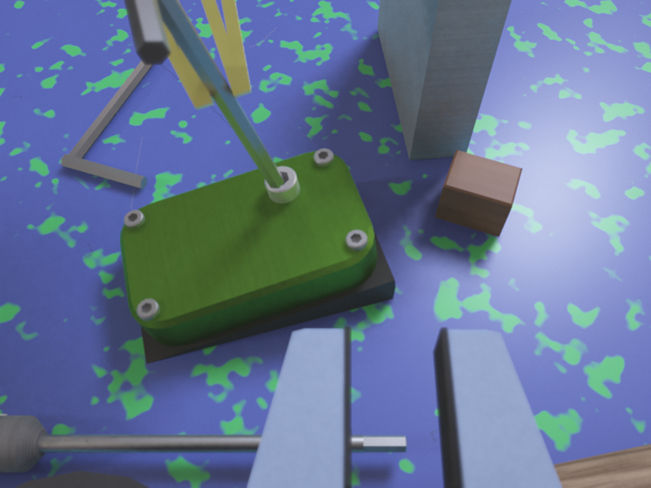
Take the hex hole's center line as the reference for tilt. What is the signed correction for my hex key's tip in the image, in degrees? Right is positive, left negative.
-8°
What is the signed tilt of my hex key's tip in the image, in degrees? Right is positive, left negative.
8°
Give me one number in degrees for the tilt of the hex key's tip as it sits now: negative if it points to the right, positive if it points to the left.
-8°
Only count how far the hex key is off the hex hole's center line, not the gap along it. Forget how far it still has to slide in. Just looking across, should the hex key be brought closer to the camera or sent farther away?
farther away
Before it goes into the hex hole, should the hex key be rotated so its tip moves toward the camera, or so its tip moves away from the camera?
It should be rotated so its tip moves toward the camera.
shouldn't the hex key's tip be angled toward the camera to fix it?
yes
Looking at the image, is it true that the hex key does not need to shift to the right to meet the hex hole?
No
